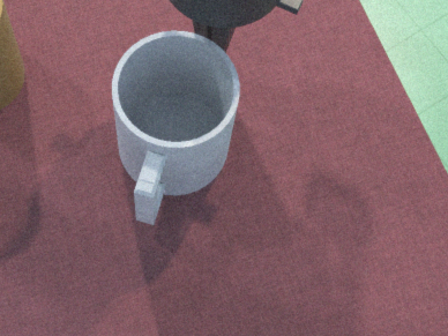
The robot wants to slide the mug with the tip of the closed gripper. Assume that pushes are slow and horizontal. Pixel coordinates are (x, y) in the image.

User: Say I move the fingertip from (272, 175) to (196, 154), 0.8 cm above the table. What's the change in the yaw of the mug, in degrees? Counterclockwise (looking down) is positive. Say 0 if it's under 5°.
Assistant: 0
